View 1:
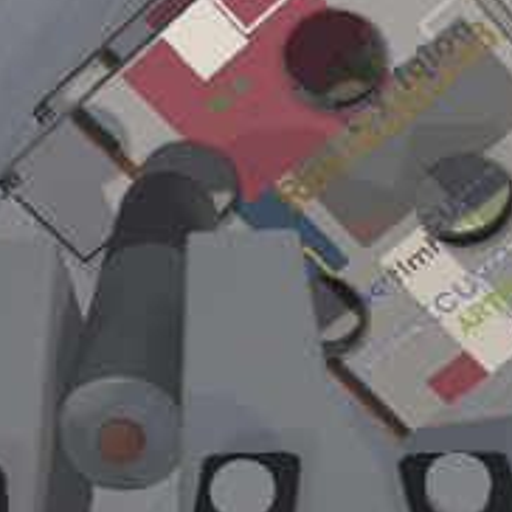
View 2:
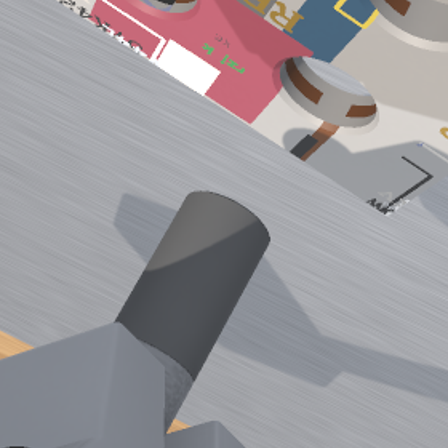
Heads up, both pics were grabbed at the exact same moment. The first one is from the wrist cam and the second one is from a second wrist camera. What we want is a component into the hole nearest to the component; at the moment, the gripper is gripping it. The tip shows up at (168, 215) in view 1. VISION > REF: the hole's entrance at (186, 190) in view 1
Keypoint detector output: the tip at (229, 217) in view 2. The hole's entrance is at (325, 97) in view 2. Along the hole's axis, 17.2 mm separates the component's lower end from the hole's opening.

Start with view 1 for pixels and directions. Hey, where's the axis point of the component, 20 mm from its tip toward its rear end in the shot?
(150, 299)
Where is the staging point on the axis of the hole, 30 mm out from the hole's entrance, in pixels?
(162, 304)
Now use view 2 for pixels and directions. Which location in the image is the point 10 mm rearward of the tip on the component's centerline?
(187, 292)
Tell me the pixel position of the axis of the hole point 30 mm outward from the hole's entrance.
(203, 320)
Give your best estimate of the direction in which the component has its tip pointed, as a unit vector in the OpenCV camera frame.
[0.45, -0.84, 0.30]
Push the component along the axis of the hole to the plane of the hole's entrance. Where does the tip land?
(296, 96)
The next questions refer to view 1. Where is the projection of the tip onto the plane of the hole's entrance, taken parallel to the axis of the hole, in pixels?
(181, 157)
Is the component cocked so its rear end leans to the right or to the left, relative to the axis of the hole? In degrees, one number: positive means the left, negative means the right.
0
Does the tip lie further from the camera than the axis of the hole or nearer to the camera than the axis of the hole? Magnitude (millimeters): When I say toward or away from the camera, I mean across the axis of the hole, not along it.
3.9 mm nearer
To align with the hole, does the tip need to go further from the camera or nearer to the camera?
Further
